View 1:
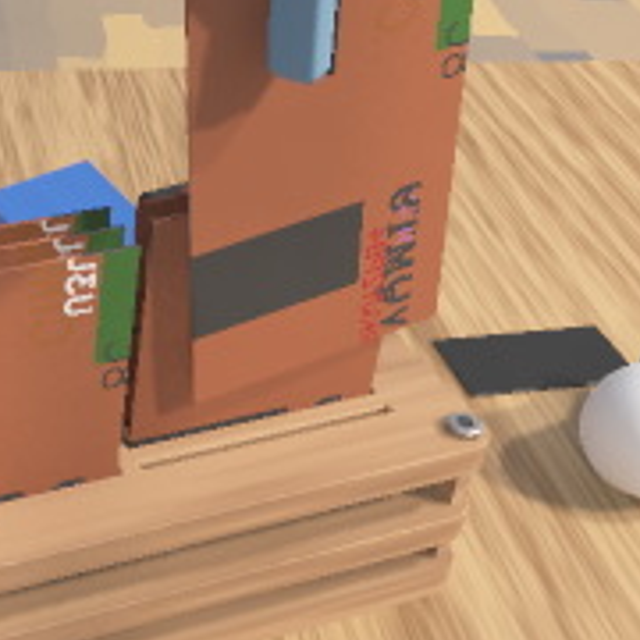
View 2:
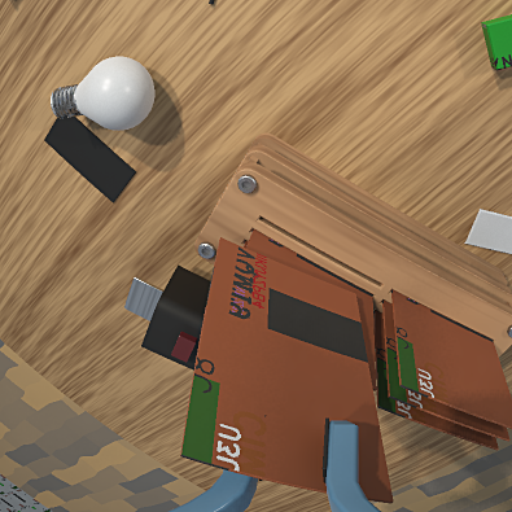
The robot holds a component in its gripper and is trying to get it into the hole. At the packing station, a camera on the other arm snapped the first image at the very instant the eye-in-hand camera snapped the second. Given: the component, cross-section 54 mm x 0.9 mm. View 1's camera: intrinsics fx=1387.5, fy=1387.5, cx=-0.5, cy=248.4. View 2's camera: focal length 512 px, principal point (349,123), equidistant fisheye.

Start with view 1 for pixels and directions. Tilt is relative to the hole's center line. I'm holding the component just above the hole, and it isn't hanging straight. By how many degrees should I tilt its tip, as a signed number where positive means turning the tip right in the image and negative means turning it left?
-6°
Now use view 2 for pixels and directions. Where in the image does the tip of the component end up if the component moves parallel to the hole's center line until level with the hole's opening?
(294,247)
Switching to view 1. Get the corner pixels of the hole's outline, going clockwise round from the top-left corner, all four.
(142,461), (381,406), (385,410), (145,466)
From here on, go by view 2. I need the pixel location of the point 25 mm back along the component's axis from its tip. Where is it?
(290,315)
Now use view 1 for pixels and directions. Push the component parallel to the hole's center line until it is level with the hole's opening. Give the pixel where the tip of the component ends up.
(305,415)
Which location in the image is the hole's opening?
(267,435)
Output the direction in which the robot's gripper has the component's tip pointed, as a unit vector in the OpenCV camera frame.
[0.10, 0.80, 0.60]
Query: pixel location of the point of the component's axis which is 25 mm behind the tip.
(322,256)
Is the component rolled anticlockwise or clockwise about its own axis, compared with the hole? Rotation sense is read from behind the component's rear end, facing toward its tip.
Anticlockwise
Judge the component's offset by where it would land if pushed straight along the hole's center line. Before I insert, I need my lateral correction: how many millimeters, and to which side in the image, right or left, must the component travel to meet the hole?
6.6 mm, left
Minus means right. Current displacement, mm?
-6.6 mm
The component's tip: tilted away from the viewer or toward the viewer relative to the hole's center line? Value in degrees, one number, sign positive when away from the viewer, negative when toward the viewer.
5
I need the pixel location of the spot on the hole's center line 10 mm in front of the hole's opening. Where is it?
(274,396)
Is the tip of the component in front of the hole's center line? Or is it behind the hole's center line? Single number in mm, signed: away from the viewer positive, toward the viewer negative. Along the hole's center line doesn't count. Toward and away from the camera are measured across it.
8.6
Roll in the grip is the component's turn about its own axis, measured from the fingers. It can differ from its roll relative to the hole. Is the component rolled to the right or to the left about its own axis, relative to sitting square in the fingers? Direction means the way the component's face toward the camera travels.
Left
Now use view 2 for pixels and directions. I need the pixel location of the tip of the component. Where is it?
(290,268)
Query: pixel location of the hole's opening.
(322,254)
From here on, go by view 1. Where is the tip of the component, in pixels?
(316,358)
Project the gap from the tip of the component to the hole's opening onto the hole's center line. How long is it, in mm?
14.4 mm
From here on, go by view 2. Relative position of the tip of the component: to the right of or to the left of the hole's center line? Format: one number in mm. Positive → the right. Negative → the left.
-10.8
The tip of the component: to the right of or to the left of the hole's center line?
Left
